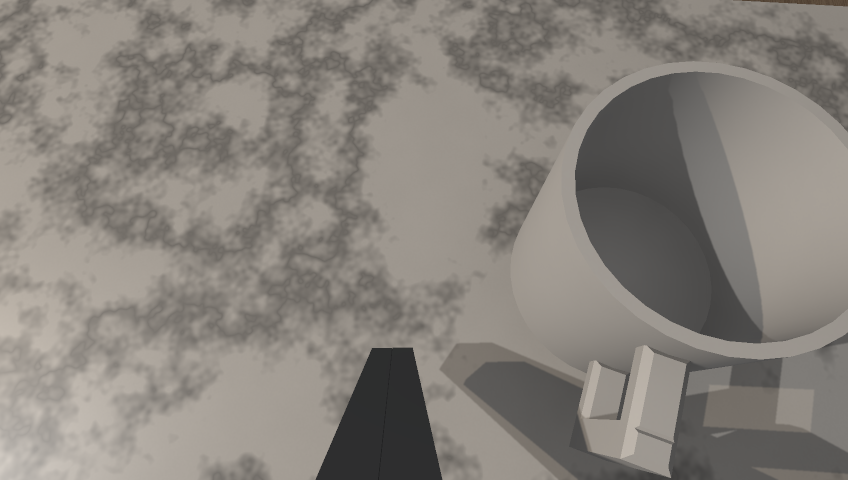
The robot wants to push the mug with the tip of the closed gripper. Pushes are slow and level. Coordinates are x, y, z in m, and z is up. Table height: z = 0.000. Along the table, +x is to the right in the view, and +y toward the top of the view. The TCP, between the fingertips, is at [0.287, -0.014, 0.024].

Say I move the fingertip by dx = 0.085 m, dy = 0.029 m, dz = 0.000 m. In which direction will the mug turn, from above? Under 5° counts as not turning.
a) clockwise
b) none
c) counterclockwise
b

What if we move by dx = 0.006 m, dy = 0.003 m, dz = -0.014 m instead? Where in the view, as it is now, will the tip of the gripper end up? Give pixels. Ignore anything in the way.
[412, 353]

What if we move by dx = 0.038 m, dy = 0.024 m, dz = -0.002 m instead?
[505, 288]

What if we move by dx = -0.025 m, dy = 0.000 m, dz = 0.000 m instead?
[318, 359]

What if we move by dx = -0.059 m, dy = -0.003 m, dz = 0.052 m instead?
[117, 350]

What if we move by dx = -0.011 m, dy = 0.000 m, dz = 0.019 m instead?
[350, 352]

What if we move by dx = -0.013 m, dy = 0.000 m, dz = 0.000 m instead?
[352, 359]
